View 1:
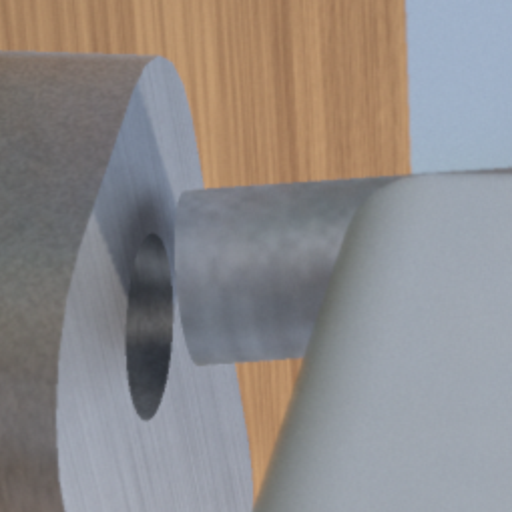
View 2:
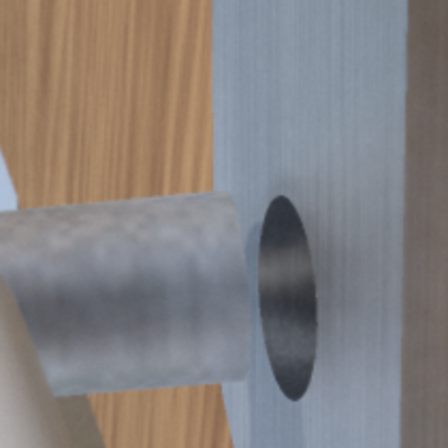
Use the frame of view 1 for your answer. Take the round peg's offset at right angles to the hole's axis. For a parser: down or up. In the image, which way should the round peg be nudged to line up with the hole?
down
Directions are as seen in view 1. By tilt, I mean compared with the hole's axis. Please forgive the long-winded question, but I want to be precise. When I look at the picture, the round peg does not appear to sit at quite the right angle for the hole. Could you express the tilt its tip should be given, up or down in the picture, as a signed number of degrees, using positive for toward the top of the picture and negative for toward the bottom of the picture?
+6°
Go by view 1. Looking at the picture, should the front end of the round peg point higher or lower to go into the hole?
higher
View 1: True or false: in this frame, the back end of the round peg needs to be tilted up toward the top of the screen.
False
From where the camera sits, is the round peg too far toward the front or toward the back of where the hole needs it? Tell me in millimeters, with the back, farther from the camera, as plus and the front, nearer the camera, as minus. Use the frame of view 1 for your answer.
+3.3 mm
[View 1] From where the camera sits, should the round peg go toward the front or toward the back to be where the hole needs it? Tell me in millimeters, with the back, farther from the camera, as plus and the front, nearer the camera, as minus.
-3.3 mm
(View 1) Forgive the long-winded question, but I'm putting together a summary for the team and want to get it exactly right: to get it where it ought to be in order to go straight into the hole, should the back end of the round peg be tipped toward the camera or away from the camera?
Toward
